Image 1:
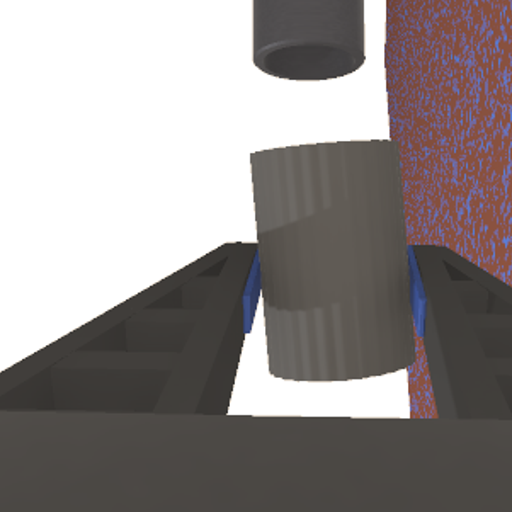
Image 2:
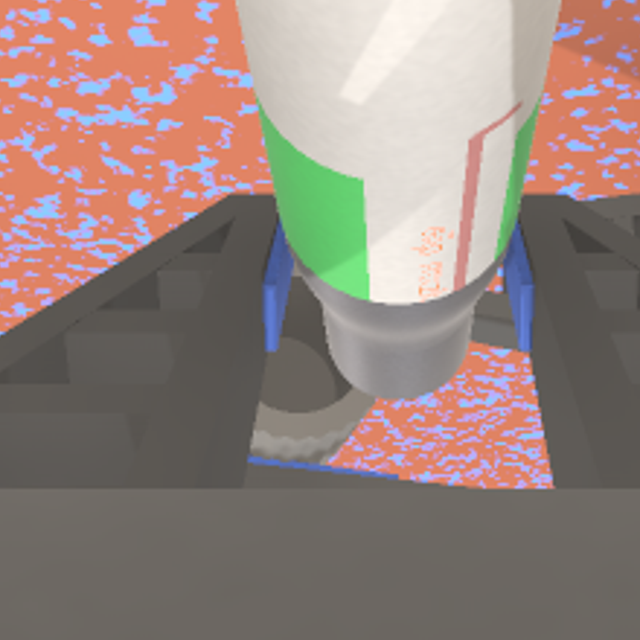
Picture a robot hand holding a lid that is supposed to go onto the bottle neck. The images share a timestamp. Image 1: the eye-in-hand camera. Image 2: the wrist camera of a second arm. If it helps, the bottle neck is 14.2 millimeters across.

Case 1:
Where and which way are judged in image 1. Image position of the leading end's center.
(324, 148)
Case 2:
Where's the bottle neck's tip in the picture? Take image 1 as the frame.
(309, 62)
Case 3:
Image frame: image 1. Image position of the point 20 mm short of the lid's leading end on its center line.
(336, 291)
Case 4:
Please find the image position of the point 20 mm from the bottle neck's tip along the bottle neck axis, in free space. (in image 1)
(311, 218)
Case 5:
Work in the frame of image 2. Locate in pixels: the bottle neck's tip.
(398, 332)
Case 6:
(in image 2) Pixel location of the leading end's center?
(298, 343)
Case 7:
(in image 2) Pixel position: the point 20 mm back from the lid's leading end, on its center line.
(280, 384)
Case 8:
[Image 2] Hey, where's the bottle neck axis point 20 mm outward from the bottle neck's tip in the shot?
(398, 389)
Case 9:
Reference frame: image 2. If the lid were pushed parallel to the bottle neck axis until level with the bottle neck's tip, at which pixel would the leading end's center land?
(292, 316)
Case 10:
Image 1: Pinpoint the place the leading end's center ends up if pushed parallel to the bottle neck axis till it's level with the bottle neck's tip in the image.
(323, 89)
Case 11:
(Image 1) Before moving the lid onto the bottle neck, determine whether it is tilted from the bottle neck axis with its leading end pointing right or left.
Left
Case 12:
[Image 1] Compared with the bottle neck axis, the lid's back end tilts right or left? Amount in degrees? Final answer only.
4 degrees right
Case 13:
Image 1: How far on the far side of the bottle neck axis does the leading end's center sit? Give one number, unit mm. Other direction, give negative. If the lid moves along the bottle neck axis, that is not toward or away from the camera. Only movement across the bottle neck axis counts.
11
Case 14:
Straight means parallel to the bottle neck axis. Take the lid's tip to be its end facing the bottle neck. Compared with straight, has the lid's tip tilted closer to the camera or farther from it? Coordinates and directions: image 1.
Closer to the camera.
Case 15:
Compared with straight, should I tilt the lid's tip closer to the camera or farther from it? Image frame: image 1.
Farther from the camera.
